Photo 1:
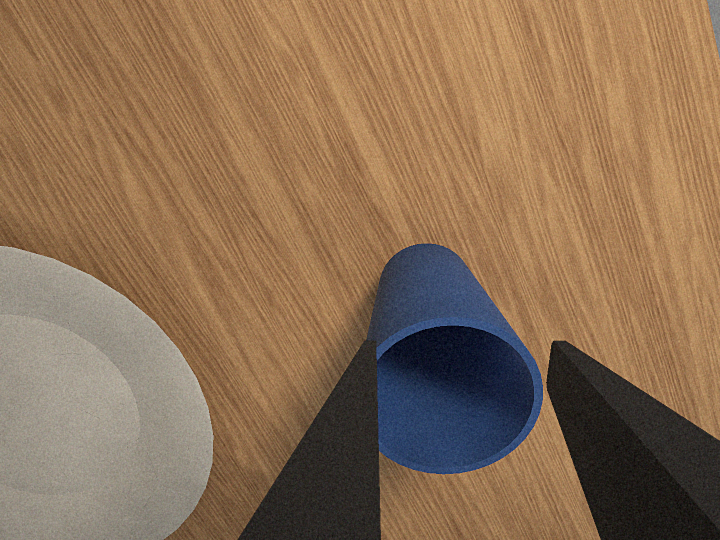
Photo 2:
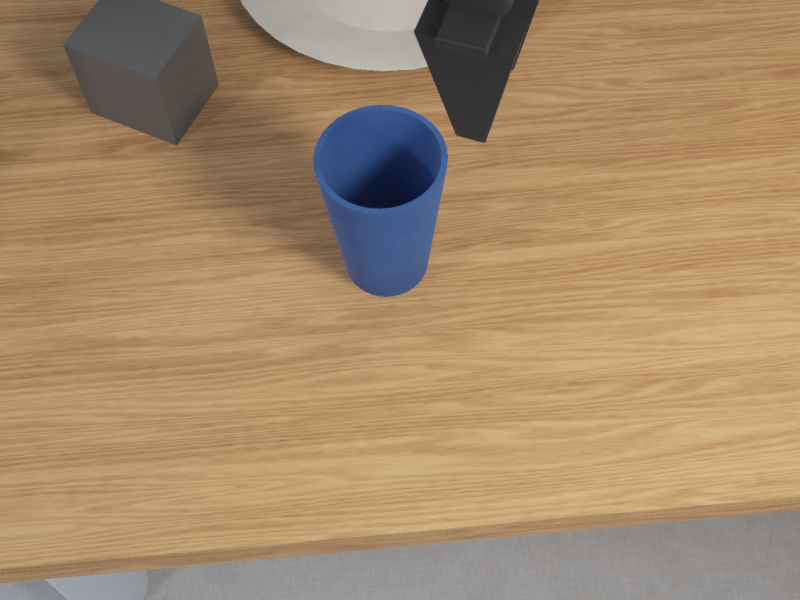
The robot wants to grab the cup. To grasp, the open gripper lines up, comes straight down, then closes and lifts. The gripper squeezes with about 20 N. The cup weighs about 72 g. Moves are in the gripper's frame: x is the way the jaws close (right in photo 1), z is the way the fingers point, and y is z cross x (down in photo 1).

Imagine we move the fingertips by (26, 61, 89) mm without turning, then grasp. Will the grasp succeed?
Yes.
